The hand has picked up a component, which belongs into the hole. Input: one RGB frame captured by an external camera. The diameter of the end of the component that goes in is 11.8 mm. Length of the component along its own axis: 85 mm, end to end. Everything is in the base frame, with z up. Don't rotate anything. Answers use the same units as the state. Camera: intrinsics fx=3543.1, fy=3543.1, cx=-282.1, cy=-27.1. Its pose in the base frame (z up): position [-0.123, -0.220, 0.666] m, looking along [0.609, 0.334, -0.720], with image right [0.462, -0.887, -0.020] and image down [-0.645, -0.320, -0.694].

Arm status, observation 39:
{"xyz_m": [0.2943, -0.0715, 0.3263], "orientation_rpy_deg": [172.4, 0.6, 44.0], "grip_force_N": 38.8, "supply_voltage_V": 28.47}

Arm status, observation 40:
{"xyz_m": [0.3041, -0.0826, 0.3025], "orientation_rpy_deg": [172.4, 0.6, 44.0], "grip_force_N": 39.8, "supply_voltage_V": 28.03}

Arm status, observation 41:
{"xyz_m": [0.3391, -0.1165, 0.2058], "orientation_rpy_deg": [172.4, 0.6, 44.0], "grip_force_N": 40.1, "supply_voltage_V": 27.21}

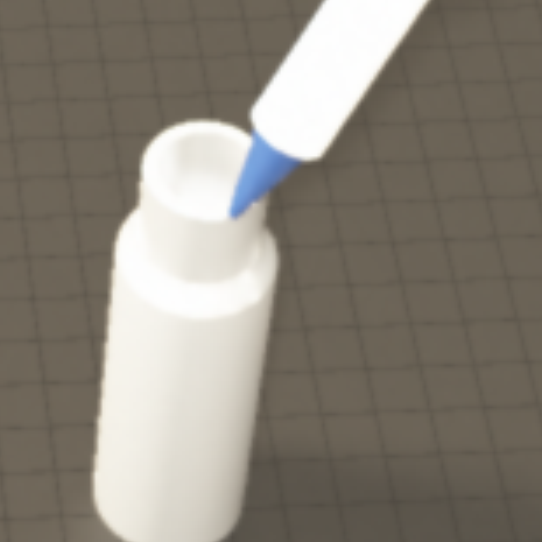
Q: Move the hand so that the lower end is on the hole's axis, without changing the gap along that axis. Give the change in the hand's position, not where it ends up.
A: [0.0106, 0.0090, 0.0000]
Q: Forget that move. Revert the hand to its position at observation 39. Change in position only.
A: [-0.0448, 0.0450, 0.1205]
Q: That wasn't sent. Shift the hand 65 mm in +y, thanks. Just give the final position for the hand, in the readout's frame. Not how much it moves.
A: [0.3391, -0.0515, 0.2058]
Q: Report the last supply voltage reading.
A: 27.21 V
